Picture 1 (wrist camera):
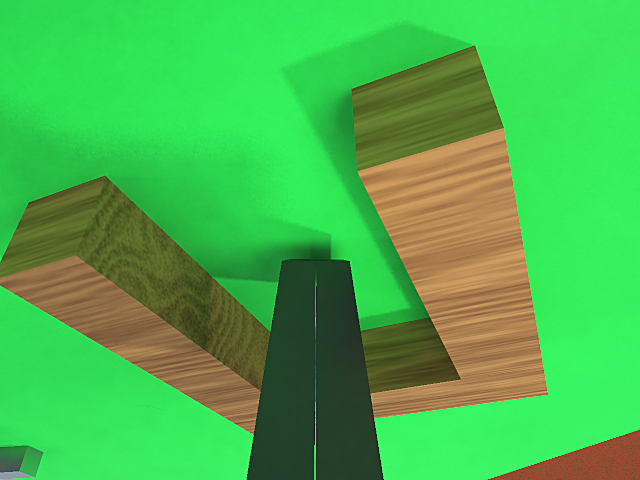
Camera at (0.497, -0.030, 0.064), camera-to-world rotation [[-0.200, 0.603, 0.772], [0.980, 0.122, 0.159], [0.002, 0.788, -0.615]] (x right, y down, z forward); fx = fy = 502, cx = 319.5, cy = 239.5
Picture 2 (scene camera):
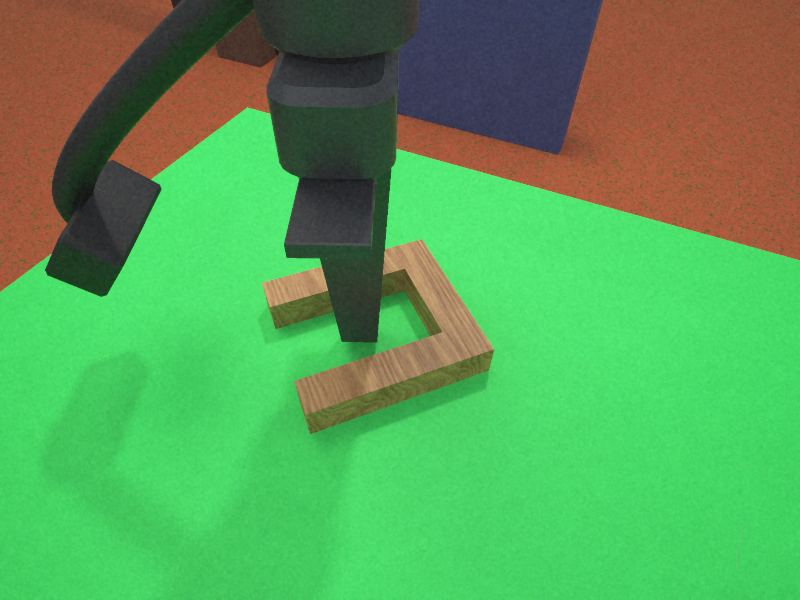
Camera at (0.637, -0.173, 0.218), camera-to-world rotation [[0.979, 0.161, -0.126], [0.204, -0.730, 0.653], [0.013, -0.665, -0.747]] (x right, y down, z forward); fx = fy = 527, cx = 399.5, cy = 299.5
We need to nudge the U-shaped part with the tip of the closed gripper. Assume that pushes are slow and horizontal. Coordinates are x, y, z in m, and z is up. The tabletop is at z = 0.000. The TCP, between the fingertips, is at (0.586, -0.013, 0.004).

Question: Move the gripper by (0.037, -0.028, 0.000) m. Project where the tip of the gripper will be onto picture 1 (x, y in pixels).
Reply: (185, 342)

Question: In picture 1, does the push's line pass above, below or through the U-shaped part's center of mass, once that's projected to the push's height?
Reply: Above it

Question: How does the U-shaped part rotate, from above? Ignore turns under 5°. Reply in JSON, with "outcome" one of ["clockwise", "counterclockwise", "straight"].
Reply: {"outcome": "counterclockwise"}

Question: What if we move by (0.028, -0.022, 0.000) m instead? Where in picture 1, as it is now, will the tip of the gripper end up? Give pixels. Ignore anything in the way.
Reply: (208, 329)
